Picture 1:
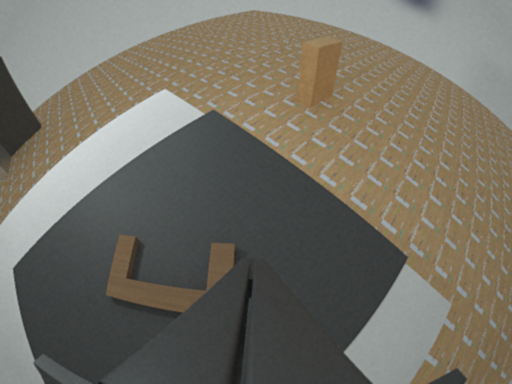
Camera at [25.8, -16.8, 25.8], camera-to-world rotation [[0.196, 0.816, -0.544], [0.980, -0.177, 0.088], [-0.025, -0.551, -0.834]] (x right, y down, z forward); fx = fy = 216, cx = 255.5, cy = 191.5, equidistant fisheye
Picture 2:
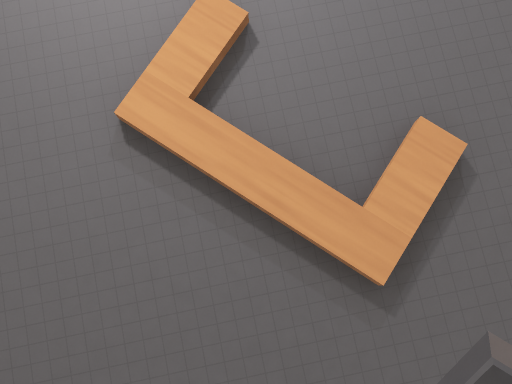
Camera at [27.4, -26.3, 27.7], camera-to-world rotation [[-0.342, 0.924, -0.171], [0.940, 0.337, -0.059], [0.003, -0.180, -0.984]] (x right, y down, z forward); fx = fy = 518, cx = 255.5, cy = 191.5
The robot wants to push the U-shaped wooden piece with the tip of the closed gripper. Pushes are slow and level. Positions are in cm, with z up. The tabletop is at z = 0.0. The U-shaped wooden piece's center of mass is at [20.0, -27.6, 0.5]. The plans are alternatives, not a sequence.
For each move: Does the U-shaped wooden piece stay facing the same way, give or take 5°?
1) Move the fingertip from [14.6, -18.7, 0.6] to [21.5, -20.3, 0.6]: No.
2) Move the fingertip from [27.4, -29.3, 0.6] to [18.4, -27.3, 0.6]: Yes.
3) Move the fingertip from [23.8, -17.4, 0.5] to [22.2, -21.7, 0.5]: Yes.
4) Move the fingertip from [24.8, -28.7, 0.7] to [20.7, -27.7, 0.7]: Yes.
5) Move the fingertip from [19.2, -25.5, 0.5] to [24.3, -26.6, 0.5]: No.
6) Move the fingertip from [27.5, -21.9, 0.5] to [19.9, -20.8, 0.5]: No.
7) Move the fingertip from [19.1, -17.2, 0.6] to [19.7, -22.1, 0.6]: Yes.
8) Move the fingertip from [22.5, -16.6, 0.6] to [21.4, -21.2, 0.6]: Yes.
